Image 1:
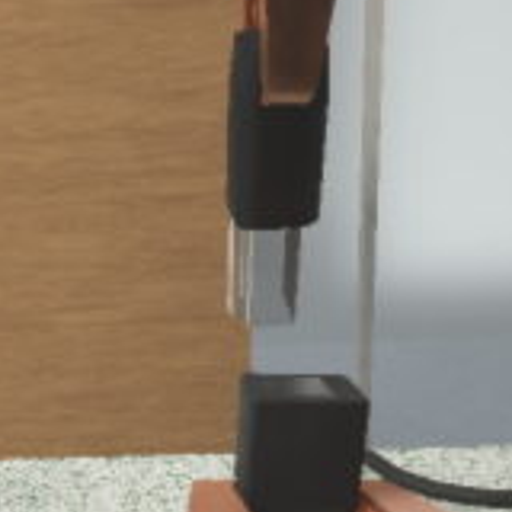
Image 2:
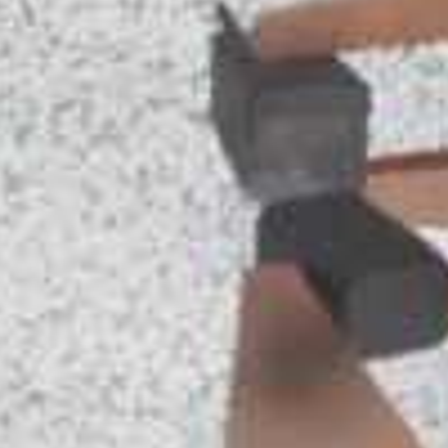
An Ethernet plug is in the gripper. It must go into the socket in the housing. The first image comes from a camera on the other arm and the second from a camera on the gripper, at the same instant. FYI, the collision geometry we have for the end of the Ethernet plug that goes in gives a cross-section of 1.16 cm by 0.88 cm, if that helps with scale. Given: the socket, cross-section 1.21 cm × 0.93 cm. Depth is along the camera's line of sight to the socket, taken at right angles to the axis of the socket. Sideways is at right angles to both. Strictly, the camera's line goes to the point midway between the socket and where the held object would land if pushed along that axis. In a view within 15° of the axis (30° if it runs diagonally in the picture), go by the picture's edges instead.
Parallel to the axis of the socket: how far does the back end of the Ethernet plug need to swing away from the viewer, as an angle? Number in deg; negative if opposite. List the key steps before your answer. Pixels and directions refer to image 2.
Leading end at x=256, y=199
30 mm back along its center line: x=367, y=285
If it were straight, that would be at x=294, y=276
The difference has a component of 48.7 px away from the viewer
At about 8.28 px/mm, that's 48.7 / 8.28 = 5.9 mm
Its back end leans asin(5.9 / 30) = 11° that way, so its leading end points toward the viewer
=> -11

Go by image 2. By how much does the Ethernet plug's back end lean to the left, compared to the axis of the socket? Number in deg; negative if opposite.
-12
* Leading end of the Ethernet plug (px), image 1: x=266, y=310
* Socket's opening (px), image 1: x=302, y=385
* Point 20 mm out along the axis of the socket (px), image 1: x=314, y=244
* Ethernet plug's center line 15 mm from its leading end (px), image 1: x=271, y=212
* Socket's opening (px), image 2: x=307, y=143
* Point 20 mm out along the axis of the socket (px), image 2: x=335, y=182
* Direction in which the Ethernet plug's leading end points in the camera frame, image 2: [-0.27, -0.40, 0.88]
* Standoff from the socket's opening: 9.7 mm
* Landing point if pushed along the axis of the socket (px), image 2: x=246, y=179
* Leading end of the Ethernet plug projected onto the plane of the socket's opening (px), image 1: x=261, y=373
